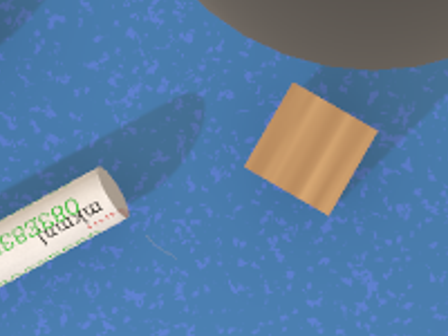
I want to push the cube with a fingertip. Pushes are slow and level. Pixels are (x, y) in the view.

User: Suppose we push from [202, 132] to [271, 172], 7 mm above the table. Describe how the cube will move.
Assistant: It slides, and turns counterclockwise by about 15° (seen from above).

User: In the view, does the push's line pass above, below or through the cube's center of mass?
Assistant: Below it

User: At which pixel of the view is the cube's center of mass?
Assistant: [312, 150]

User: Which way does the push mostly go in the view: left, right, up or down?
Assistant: right
